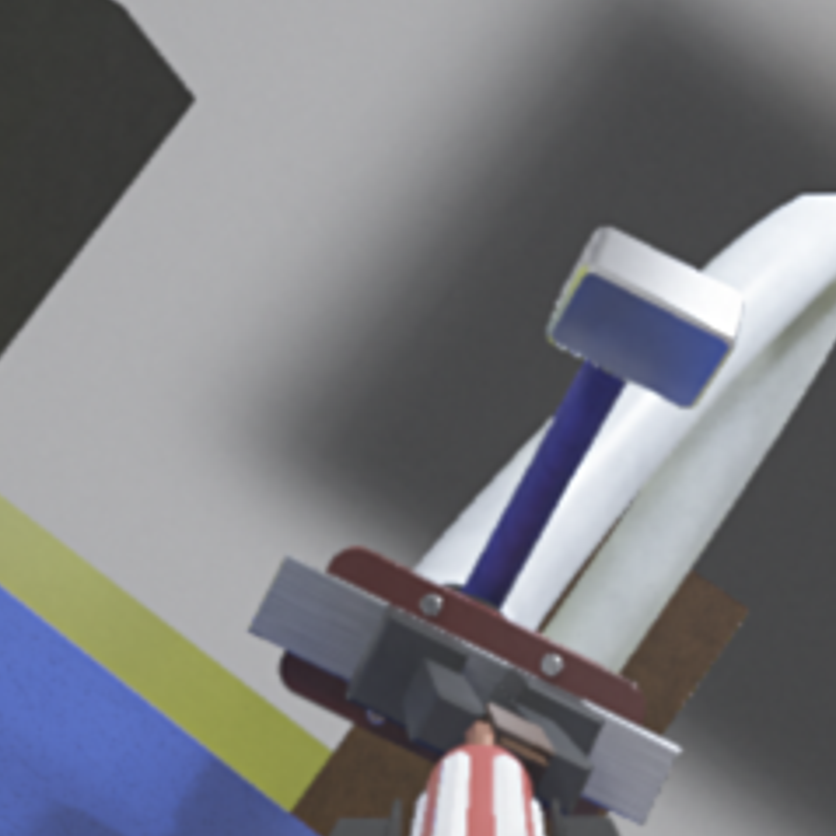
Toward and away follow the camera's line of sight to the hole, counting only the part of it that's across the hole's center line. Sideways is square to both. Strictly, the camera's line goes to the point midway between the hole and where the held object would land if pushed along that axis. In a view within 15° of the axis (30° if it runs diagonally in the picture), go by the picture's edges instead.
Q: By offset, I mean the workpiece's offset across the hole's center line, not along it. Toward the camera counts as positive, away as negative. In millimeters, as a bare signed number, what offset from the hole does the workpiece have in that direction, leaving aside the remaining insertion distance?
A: 10.1
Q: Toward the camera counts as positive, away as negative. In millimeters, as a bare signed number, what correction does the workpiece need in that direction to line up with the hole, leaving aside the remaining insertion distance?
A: -10.1
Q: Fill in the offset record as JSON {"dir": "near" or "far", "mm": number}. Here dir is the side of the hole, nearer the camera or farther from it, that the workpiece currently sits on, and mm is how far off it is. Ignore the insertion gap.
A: {"dir": "near", "mm": 10.1}
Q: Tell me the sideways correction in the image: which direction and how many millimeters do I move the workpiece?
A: Right, 3.0 mm
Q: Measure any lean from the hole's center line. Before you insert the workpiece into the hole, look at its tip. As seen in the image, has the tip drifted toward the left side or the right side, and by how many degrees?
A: The right side, 4 degrees
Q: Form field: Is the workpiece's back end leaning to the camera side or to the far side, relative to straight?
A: The back end leans 5° to the camera side.
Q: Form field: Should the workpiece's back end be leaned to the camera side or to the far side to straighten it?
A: The back end should be leaned 5° to the far side.
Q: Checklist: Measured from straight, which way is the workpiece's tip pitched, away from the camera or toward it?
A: The tip is pitched 5° away from the camera.
